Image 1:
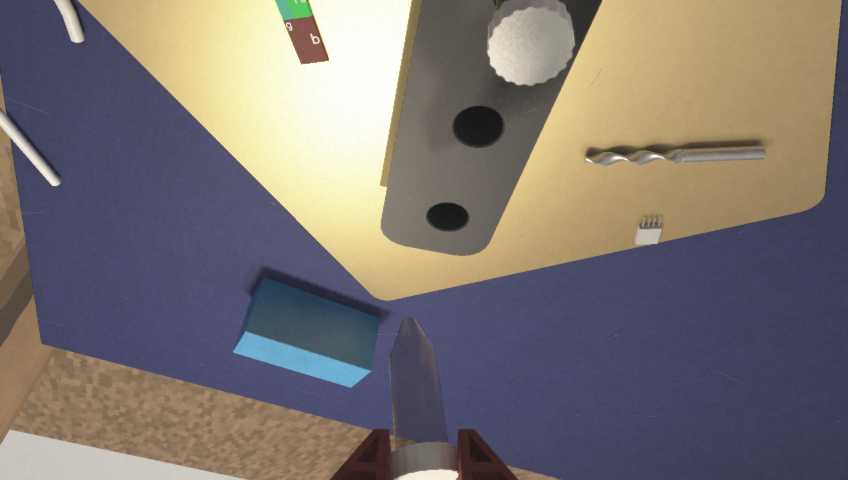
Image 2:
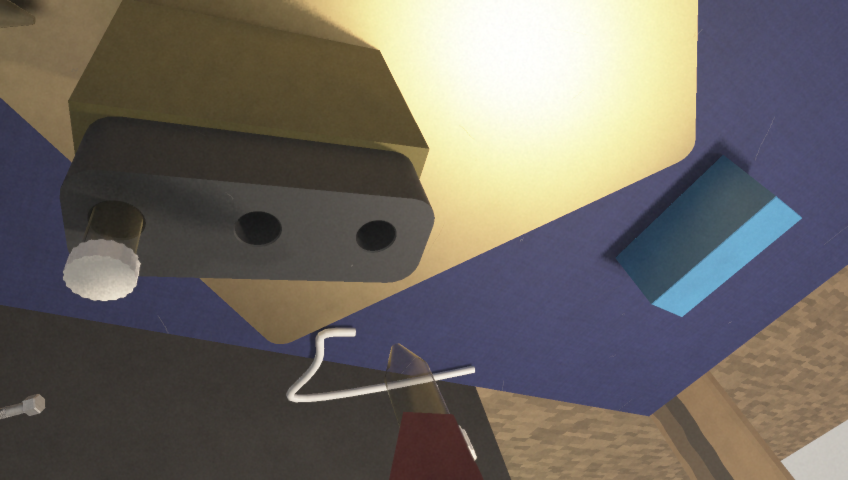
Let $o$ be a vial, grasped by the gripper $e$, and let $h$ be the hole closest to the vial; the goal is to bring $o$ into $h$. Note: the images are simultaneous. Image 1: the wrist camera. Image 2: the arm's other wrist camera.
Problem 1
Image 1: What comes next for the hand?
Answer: Tilt the vial's back end 11° left, pivoting on its leading end. Shift the vial 9 mm right and 1 mm to the far side. Then guide it straight in.

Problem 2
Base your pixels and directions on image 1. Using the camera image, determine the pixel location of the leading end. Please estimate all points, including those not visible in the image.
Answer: (408, 319)

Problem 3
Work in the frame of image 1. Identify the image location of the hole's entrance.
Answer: (447, 217)

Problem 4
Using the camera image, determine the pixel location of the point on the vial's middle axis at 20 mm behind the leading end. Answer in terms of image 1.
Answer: (415, 383)

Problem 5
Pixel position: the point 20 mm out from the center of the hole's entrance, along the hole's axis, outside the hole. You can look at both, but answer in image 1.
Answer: (444, 263)

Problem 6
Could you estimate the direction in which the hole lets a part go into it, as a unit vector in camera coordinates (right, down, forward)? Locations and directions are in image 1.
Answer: [0.08, -0.77, 0.63]

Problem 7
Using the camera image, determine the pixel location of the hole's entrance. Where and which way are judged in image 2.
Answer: (375, 236)

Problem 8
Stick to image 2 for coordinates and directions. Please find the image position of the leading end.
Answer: (396, 347)

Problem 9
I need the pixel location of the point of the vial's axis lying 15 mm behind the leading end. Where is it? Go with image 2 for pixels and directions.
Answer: (409, 381)

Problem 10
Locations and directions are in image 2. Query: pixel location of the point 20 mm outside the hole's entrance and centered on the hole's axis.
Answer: (387, 275)

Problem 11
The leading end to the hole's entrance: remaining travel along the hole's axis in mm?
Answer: 43 mm

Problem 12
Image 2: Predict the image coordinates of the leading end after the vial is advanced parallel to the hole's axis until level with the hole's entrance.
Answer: (371, 256)

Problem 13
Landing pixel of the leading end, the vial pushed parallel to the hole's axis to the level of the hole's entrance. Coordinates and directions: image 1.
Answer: (421, 213)

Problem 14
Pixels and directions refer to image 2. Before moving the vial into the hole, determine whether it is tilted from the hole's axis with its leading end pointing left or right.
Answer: left

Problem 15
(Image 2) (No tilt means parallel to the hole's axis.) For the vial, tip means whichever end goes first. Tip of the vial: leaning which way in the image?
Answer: Left
